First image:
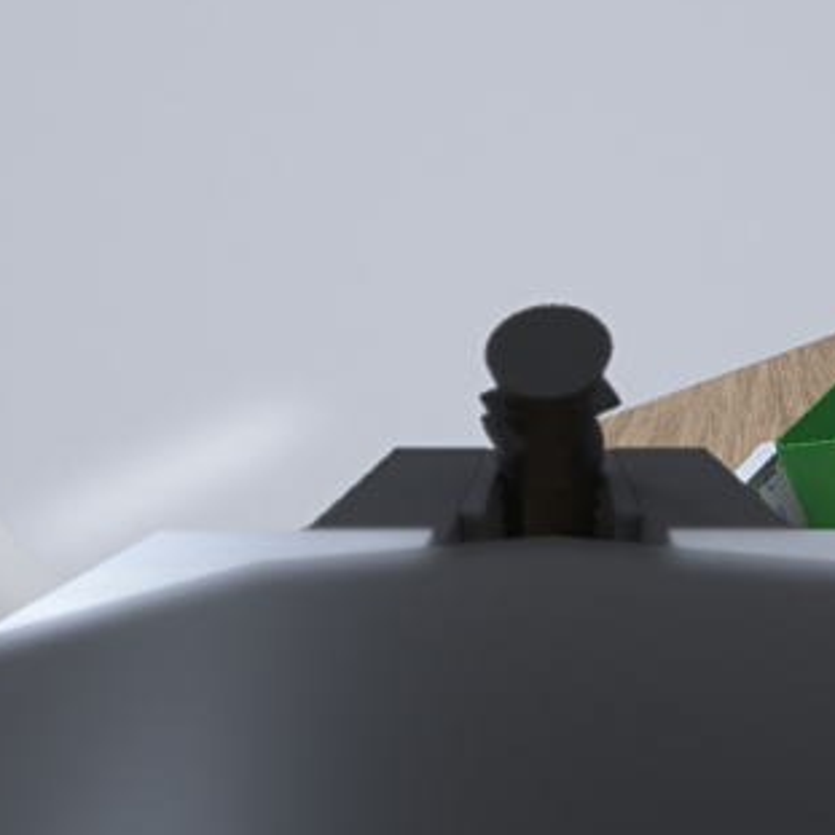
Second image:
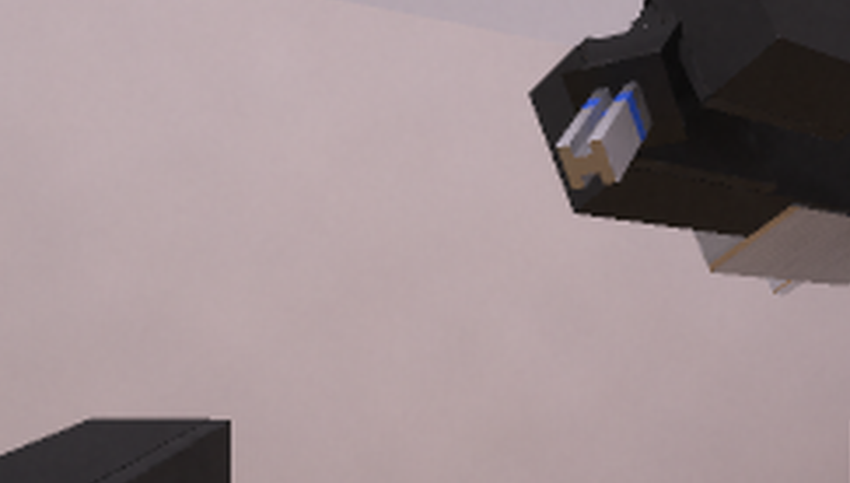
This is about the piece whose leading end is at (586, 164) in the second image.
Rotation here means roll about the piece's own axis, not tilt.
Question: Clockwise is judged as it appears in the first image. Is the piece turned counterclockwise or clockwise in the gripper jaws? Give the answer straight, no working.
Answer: counterclockwise

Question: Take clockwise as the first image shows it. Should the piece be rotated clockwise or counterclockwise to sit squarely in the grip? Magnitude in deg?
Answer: clockwise, 28.9°

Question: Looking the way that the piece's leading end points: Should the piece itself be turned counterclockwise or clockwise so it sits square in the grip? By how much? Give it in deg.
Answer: clockwise, 28.9°

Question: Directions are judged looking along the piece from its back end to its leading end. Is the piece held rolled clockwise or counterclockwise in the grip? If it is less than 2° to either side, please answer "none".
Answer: counterclockwise
